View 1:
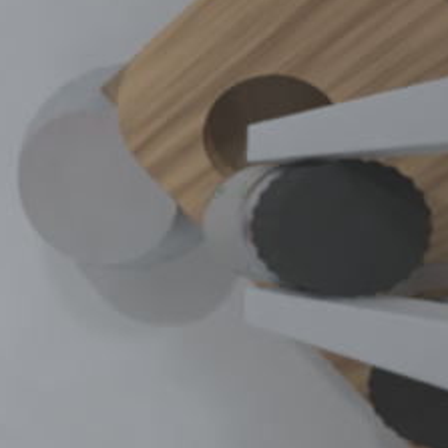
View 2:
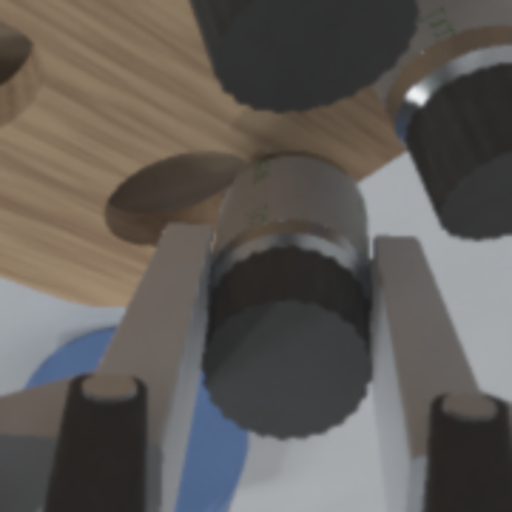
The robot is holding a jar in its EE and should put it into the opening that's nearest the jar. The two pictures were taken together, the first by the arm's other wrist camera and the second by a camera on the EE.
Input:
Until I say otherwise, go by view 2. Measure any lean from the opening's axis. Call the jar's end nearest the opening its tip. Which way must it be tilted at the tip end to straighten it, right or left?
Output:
left
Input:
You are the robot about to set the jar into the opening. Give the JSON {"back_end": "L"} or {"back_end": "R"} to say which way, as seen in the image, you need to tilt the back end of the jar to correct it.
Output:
{"back_end": "R"}
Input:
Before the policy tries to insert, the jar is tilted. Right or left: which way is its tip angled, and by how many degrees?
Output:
Right, 12 degrees
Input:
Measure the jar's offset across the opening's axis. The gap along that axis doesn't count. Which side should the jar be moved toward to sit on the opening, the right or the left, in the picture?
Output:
left
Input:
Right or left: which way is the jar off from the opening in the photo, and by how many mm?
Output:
Right, 14.4 mm
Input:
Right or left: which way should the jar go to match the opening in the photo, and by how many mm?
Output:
Left, 14.4 mm
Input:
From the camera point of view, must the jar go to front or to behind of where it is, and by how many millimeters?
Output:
To front, 3.9 mm
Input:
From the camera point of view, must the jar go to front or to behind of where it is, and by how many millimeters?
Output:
To front, 3.9 mm
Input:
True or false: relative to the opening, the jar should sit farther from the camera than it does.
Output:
False
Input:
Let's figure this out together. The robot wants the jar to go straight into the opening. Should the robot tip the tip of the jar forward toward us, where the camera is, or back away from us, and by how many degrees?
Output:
Forward toward us, 31 degrees.
